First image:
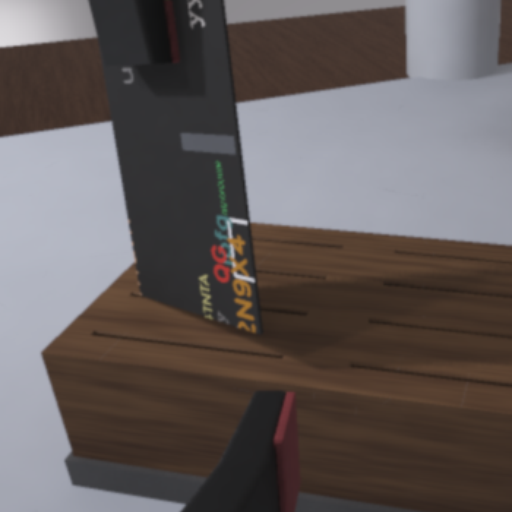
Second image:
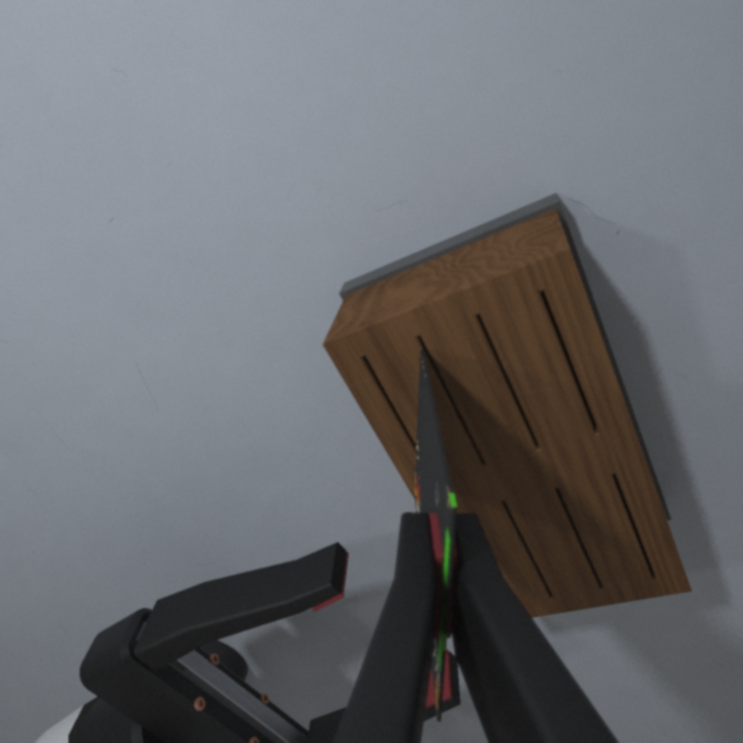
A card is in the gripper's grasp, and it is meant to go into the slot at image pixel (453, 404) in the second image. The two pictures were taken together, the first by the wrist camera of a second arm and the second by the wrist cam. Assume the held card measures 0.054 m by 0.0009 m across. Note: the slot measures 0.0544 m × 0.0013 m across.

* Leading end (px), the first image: (196, 313)
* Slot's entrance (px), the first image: (217, 303)
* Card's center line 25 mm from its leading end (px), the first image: (184, 225)
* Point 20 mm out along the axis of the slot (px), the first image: (207, 243)
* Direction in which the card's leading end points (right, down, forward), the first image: [0.06, 0.96, 0.26]
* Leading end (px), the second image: (418, 424)
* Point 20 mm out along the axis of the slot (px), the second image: (450, 442)
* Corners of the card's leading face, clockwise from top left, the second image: (419, 351), (422, 351), (416, 490), (414, 490)
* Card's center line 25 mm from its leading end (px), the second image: (423, 463)
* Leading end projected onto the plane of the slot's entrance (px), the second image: (419, 415)
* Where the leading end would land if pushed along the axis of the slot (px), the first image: (199, 328)
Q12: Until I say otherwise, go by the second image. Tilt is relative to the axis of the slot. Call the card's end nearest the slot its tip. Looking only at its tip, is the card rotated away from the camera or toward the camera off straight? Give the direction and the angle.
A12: Away from the camera, 11°
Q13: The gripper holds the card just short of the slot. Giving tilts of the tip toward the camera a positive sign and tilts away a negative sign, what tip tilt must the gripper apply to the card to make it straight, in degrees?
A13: +11°
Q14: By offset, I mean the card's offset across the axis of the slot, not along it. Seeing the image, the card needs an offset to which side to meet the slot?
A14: The right
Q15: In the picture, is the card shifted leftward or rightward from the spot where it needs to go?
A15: It's shifted leftward.
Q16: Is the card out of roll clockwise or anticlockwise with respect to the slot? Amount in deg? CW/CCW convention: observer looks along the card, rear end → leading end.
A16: 27° clockwise
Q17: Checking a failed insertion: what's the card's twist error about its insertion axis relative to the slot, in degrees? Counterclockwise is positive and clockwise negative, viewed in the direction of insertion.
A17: -27°
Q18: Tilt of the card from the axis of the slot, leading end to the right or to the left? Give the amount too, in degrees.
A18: 8° left
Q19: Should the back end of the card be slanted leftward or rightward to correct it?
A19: It should be slanted leftward.
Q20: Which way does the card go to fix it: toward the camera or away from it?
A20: Toward the camera, 6.2 mm.
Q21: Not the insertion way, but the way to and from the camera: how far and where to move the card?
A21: 6.2 mm closer to the camera
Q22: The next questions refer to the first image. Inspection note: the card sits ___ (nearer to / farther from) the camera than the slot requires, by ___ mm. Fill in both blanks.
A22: Nearer to, 10.7 mm
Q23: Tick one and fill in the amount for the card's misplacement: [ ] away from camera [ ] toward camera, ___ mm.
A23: Toward camera, 10.7 mm
